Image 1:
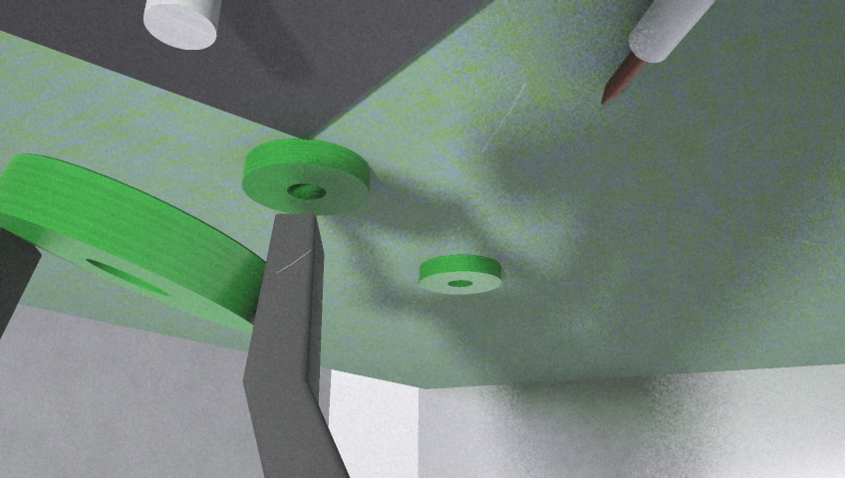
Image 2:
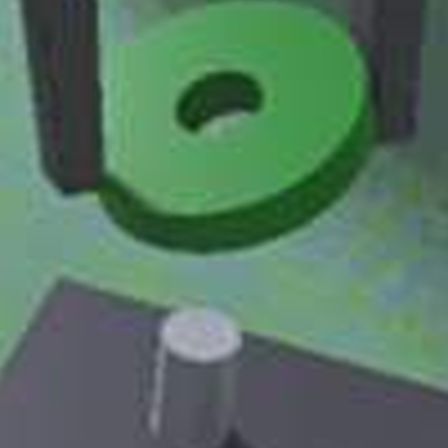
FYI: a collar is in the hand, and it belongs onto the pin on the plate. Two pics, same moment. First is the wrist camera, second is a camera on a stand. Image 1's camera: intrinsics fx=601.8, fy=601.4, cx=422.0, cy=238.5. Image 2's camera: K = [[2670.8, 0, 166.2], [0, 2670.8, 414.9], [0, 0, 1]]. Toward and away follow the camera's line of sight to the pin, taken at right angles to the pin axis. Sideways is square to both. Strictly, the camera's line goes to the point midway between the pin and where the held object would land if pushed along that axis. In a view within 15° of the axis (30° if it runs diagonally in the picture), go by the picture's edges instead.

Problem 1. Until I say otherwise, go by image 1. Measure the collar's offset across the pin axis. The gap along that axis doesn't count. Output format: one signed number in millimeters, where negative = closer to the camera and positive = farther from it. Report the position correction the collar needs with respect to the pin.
-1
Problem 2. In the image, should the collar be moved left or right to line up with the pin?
Left
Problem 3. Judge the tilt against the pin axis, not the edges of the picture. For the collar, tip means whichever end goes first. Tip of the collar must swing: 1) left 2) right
1
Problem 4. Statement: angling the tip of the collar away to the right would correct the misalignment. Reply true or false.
false
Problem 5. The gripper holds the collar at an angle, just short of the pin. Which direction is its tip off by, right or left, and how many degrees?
Right, 18 degrees
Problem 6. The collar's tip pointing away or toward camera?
toward
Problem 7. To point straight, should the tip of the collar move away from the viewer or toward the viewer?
away
